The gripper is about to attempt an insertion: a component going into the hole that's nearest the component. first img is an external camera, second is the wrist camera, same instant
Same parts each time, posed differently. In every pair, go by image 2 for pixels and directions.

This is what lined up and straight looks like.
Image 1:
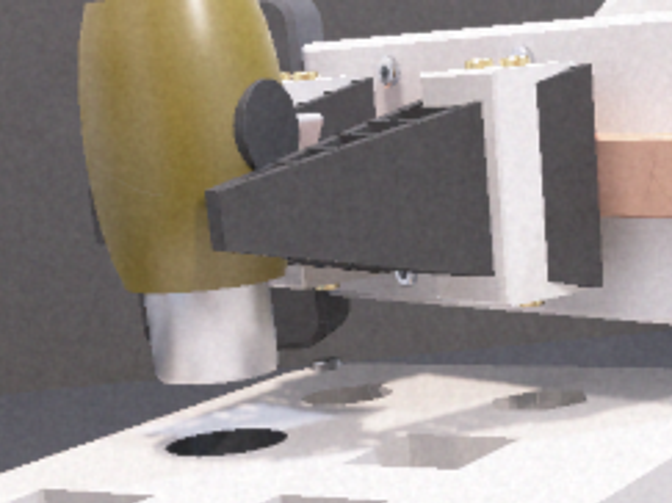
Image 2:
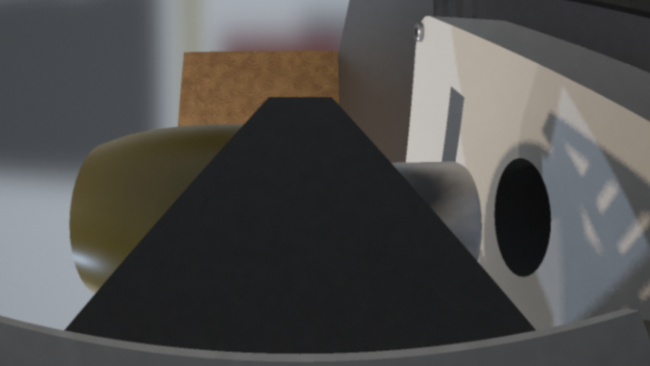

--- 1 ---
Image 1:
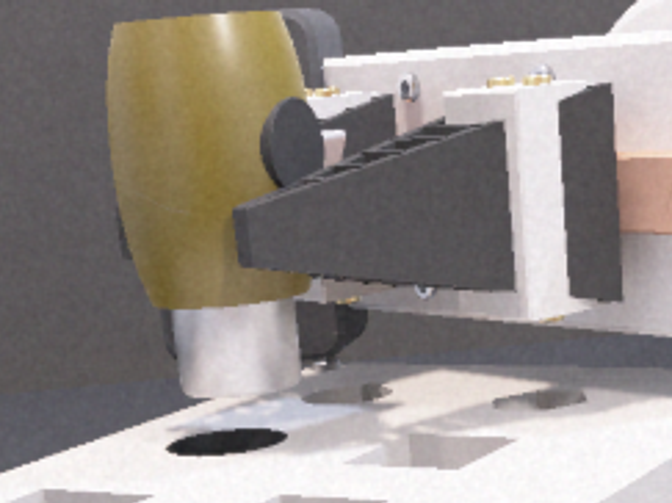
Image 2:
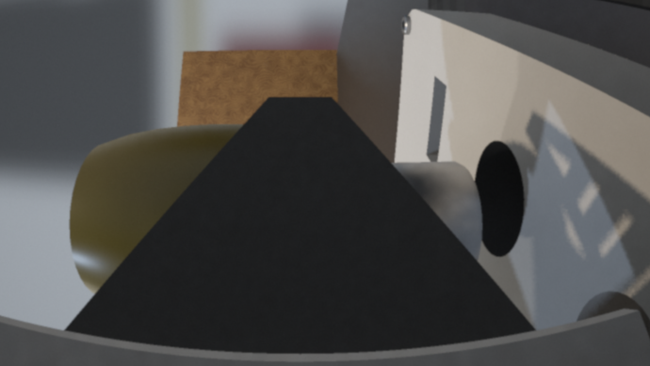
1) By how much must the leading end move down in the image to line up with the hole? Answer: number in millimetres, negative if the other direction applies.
-3.4
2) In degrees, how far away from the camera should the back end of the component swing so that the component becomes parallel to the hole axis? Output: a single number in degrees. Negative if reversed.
0.0
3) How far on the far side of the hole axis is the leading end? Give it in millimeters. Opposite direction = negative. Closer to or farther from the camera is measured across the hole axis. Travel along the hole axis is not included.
-2.7
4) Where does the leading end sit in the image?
[458, 222]
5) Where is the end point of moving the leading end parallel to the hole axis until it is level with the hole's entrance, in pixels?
[503, 219]

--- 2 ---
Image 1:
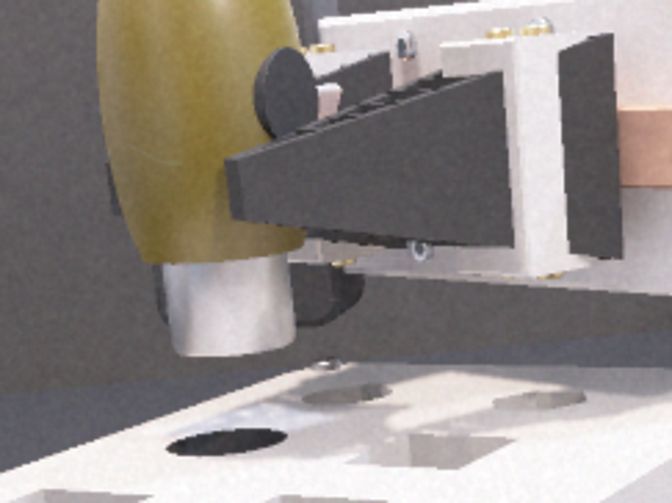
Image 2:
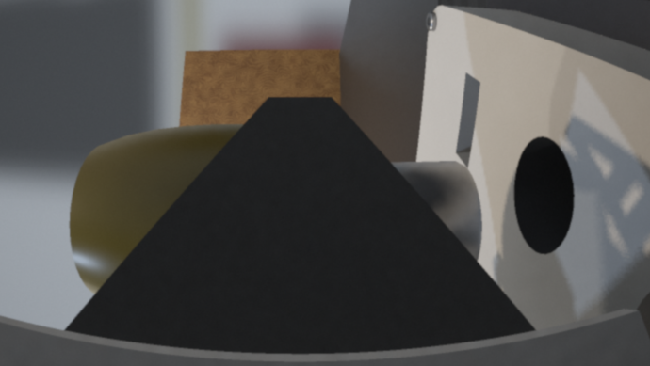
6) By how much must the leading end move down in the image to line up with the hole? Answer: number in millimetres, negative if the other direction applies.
-3.2
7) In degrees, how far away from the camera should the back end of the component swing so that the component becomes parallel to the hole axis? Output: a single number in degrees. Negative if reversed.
-0.2
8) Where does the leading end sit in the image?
[458, 222]
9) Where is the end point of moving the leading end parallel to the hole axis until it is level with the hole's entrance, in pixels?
[540, 215]

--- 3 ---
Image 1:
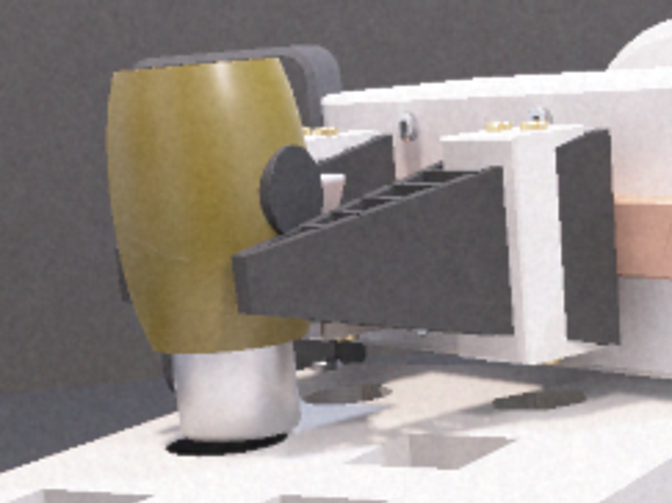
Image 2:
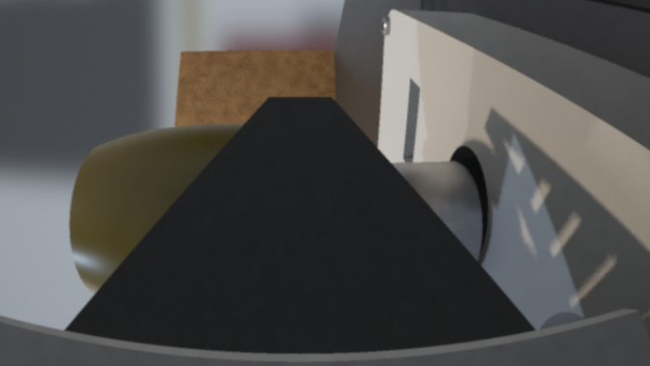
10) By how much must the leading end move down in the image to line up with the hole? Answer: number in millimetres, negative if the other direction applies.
-2.5
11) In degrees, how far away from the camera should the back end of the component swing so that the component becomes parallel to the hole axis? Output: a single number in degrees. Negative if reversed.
0.0
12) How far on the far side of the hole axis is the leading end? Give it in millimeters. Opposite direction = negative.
-1.7
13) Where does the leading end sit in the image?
[458, 222]
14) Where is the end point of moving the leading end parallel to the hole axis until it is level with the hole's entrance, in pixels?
[467, 221]

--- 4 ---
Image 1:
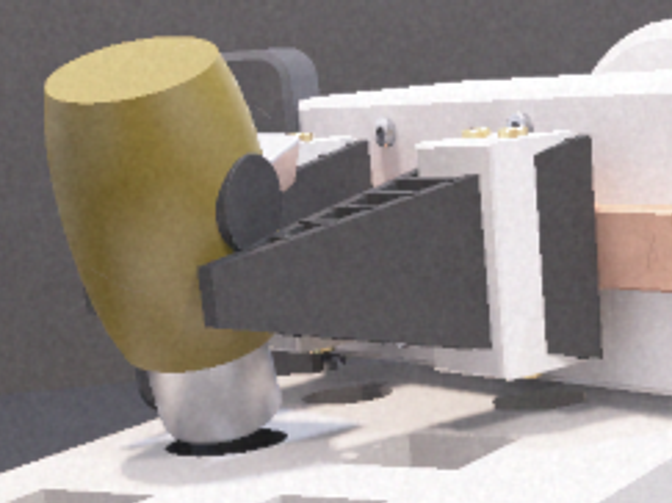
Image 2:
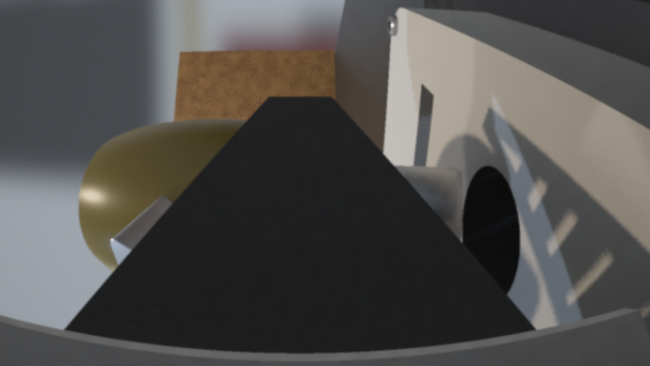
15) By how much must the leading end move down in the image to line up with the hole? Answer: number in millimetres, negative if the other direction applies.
0.0
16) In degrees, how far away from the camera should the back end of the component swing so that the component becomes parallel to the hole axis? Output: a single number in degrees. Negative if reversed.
-17.5
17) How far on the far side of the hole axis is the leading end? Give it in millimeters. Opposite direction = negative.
+0.1
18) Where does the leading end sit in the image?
[456, 237]
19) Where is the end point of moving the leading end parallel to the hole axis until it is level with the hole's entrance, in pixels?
[486, 235]

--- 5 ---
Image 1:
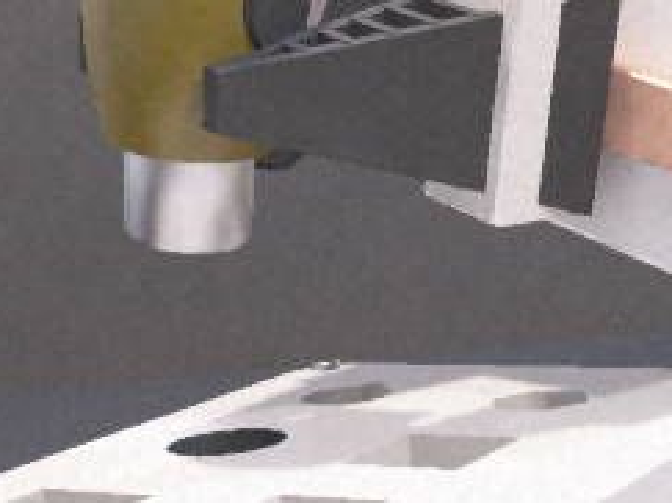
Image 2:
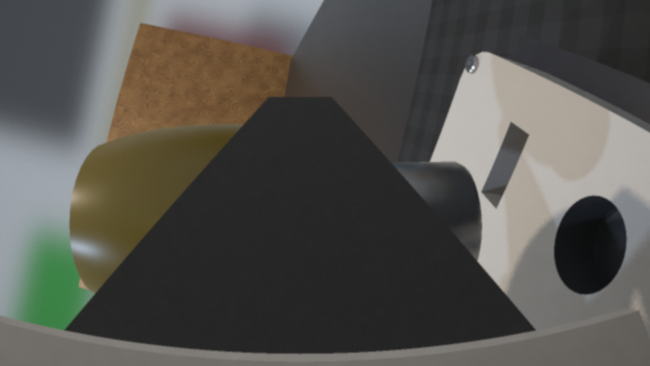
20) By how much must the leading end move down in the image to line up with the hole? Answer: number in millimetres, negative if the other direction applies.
+1.8
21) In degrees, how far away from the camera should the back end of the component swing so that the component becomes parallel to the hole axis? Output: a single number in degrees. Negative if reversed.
-11.9
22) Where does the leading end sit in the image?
[458, 222]
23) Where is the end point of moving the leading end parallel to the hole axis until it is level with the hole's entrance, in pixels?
[589, 235]
